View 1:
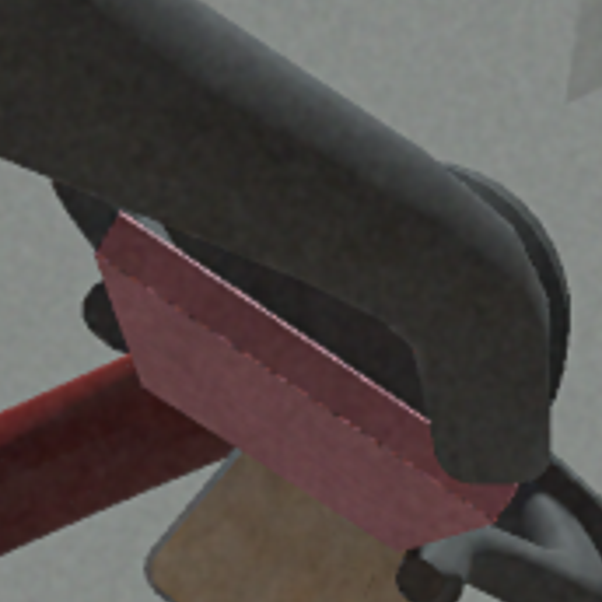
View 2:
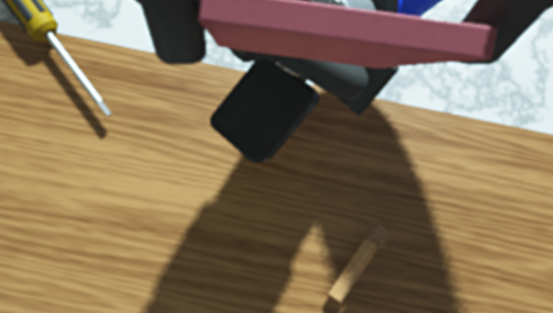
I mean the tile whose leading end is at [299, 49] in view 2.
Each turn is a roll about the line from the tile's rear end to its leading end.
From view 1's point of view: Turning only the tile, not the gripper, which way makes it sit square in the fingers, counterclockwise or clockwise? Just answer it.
Clockwise
